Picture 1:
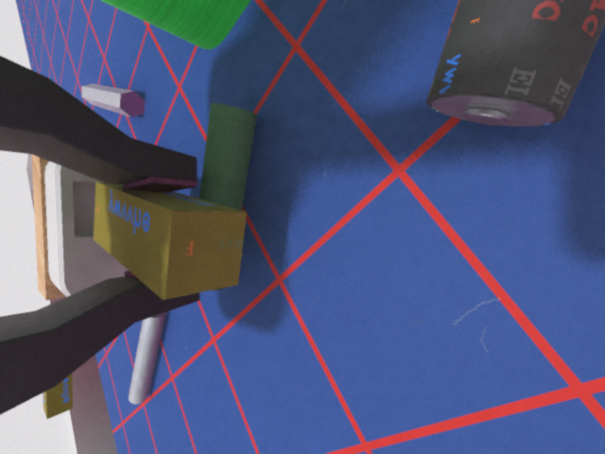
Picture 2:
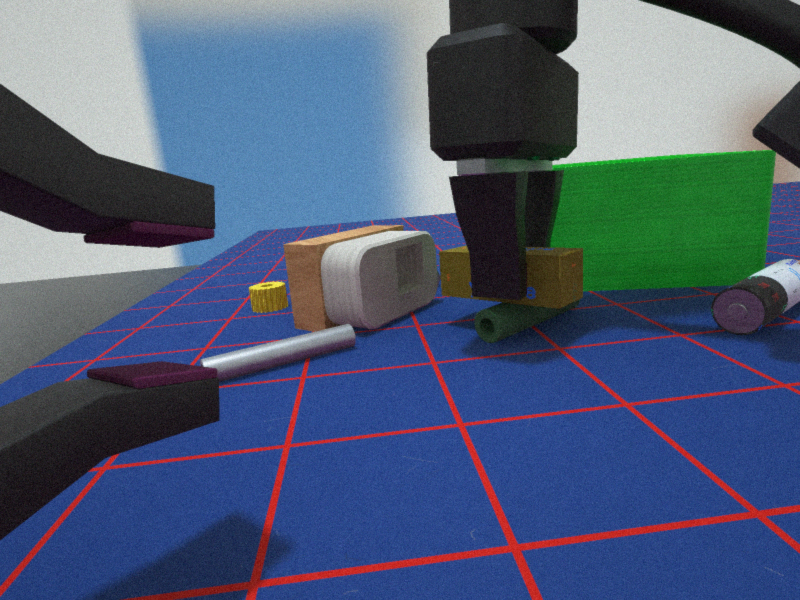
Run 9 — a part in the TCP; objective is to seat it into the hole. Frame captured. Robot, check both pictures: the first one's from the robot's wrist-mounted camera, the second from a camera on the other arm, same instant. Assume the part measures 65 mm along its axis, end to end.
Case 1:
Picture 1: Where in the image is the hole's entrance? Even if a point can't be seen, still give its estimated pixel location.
x=106, y=209

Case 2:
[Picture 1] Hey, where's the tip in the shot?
x=127, y=211

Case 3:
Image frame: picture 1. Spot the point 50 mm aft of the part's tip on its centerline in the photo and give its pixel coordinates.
x=183, y=239

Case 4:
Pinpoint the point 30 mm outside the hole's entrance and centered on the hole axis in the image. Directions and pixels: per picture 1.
x=130, y=212

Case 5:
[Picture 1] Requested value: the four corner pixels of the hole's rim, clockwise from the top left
x=72, y=180, x=135, y=184, x=136, y=234, x=74, y=237

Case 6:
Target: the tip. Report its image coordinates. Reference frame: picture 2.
x=453, y=269

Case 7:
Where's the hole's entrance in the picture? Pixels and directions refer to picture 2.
x=410, y=268

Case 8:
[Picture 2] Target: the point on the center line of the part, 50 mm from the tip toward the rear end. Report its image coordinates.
x=540, y=275

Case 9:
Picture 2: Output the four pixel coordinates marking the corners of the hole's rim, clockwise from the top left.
x=395, y=249, x=421, y=241, x=424, y=285, x=399, y=295

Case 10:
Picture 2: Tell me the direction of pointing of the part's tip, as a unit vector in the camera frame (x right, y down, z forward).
[-0.72, -0.09, 0.68]

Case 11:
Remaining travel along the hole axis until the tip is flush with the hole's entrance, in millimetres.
27 mm

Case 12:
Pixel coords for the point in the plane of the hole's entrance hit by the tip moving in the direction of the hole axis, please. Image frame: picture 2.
x=410, y=267

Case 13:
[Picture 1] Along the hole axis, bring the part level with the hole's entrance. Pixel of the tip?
x=106, y=209

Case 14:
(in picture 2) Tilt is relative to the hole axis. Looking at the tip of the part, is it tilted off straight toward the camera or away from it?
Away

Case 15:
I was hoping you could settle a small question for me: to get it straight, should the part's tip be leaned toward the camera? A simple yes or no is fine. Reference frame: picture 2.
Yes

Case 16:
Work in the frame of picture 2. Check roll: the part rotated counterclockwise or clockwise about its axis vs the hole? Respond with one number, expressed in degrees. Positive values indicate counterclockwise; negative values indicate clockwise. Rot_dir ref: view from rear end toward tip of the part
-2

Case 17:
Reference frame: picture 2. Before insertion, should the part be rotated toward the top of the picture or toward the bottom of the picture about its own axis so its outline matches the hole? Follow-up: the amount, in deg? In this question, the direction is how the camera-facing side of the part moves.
Down, 2 degrees

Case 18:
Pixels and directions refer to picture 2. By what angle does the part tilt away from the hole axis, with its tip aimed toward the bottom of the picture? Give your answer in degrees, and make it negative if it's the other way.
-1
